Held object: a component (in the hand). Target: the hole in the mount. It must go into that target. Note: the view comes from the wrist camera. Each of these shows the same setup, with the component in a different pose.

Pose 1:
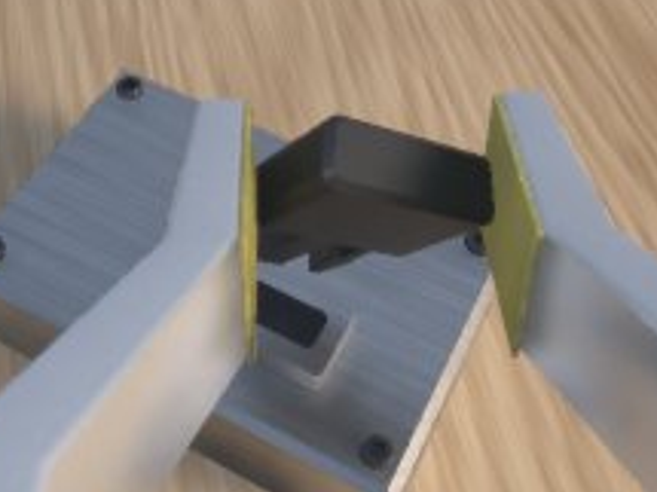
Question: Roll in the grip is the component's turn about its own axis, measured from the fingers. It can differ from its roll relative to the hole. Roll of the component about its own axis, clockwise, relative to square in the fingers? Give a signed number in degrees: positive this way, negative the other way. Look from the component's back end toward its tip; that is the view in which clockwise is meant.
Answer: 5
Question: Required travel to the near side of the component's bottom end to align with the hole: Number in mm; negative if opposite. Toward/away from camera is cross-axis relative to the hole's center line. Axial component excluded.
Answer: 2
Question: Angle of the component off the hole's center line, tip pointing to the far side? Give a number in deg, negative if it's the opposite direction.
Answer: 18
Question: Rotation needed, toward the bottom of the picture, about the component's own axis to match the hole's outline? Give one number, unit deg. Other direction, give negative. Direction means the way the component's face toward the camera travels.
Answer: -30
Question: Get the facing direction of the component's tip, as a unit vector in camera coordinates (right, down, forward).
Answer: [-0.49, 0.31, 0.82]
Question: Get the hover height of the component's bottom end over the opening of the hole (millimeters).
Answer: 15 mm

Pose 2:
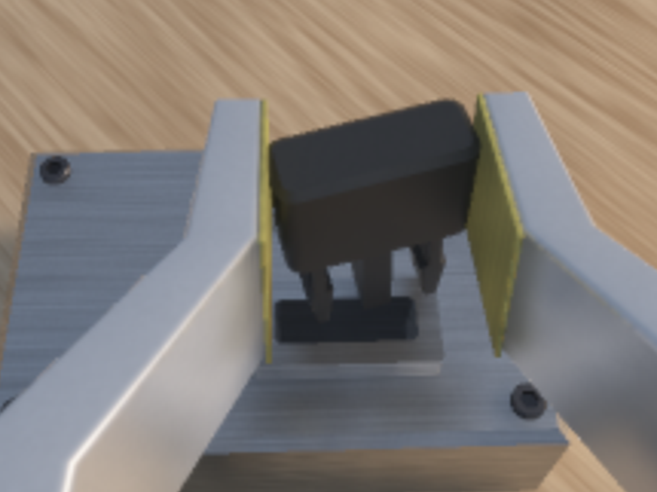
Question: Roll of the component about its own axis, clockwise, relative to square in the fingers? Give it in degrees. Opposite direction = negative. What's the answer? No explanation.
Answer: -13
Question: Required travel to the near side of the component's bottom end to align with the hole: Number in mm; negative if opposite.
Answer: 4
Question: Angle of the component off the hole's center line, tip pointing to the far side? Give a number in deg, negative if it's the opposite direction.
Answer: 1
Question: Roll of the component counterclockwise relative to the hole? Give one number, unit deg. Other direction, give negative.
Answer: 13
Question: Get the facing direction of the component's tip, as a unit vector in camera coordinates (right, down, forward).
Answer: [0.06, 0.56, 0.83]
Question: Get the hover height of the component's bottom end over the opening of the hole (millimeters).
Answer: 2 mm

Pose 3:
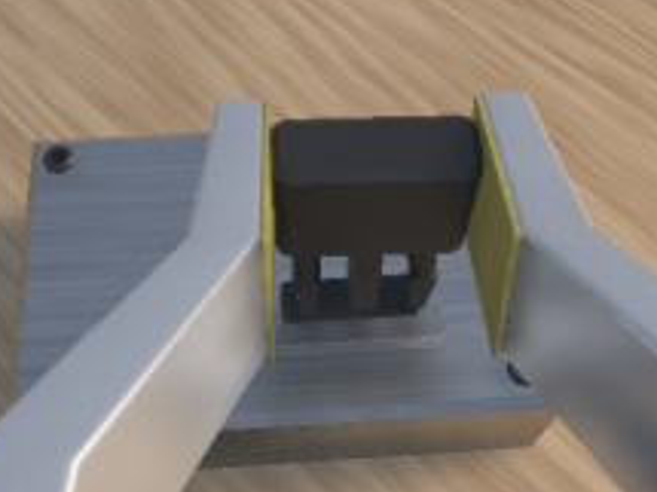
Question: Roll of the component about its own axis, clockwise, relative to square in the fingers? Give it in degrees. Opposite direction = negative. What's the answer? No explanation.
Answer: 0
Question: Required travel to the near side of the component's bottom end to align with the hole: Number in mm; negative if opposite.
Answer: -1
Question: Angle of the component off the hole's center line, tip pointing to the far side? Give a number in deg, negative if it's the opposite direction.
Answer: -4
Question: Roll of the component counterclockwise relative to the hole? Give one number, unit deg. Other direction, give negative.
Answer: -2
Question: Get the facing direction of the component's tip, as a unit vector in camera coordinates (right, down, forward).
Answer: [0.01, 0.57, 0.82]
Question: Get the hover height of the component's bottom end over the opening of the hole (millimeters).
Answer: 6 mm

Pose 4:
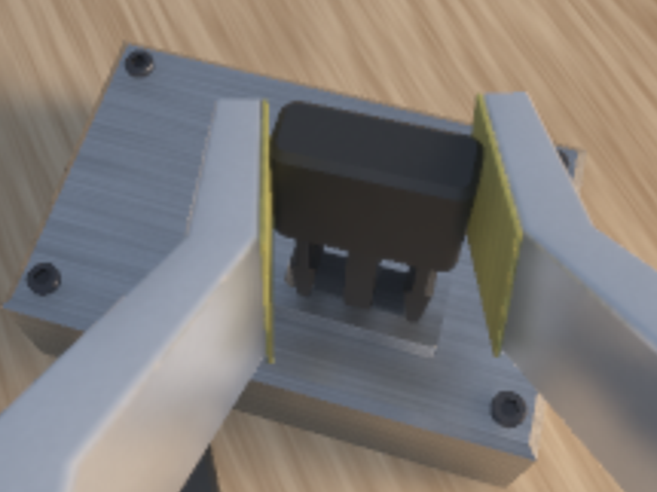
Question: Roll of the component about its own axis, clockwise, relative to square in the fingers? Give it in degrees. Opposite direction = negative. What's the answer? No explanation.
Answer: 16
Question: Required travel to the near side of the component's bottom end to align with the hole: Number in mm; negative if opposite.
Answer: -2
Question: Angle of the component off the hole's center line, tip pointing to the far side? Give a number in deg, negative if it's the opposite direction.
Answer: -6
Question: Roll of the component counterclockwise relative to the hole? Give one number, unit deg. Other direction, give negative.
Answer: 1
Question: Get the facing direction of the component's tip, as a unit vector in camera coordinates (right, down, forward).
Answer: [0.01, 0.57, 0.82]
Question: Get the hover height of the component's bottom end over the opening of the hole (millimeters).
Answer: 3 mm

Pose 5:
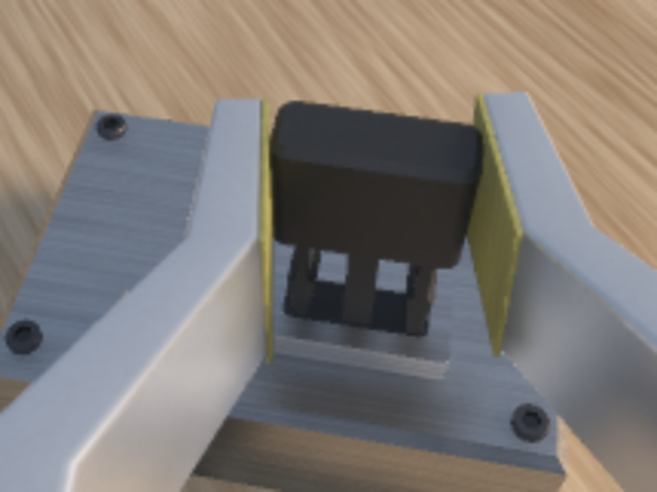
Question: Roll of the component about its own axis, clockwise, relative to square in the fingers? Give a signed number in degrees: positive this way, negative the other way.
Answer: 11
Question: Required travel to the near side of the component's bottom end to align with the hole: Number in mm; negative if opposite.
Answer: 0
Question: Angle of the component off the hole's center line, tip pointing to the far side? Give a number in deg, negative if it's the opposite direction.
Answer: 0
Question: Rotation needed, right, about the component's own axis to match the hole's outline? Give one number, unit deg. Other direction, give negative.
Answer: 0
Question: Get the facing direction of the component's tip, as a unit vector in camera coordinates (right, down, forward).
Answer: [-0.01, 0.65, 0.76]
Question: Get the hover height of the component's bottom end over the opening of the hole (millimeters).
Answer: 0 mm

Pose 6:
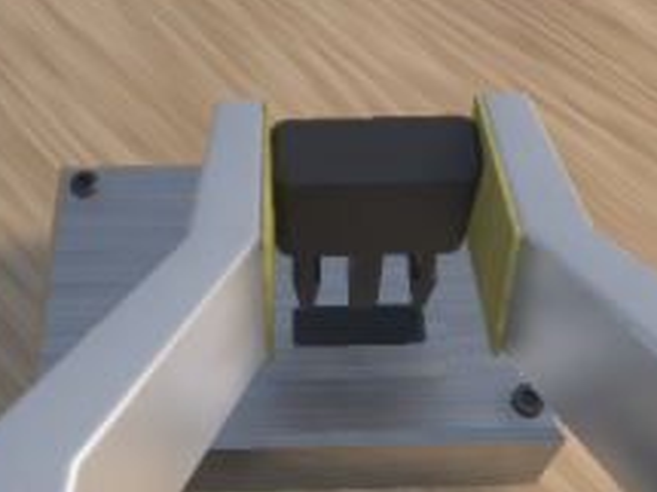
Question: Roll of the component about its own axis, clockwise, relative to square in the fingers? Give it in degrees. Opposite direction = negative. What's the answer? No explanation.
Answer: 0
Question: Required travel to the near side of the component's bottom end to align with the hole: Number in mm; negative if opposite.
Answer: 0
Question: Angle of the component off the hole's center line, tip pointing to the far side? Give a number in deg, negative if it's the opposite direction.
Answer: 0
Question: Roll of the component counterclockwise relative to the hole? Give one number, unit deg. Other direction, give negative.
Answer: 0
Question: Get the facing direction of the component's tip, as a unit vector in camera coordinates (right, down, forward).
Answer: [0.01, 0.57, 0.82]
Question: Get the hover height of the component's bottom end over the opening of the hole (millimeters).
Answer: 12 mm

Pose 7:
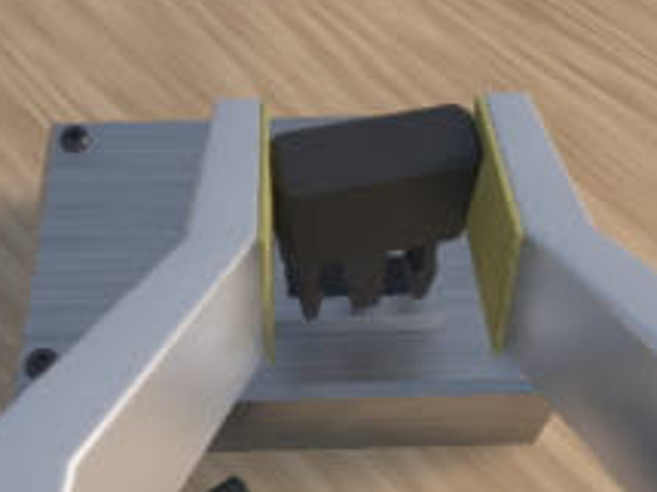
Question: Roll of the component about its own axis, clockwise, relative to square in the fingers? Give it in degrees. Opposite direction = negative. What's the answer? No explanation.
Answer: -10
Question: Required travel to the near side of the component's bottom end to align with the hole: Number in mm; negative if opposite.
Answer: -5
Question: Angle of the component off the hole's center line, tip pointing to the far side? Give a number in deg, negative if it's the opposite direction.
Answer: 0
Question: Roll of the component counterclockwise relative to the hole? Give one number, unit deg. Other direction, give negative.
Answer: 10
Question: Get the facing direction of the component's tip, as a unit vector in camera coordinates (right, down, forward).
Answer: [0.01, 0.57, 0.82]
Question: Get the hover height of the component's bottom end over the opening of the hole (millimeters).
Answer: 5 mm

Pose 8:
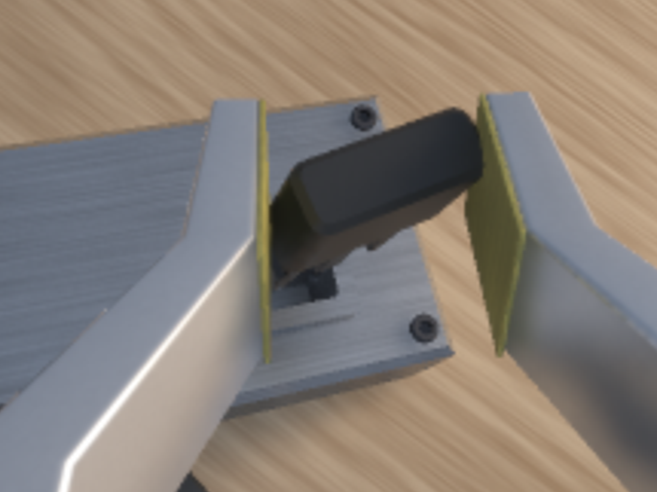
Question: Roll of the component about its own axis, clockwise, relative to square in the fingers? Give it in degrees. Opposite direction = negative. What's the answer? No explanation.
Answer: -23
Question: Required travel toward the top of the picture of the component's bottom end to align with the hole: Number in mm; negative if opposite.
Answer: 0
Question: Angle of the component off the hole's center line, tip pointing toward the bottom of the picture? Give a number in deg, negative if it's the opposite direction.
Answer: -1
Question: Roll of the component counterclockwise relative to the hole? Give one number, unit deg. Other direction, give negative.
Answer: 11
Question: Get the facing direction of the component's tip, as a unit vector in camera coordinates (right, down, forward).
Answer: [-0.22, 0.36, 0.91]
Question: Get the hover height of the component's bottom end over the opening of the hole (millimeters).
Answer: 22 mm
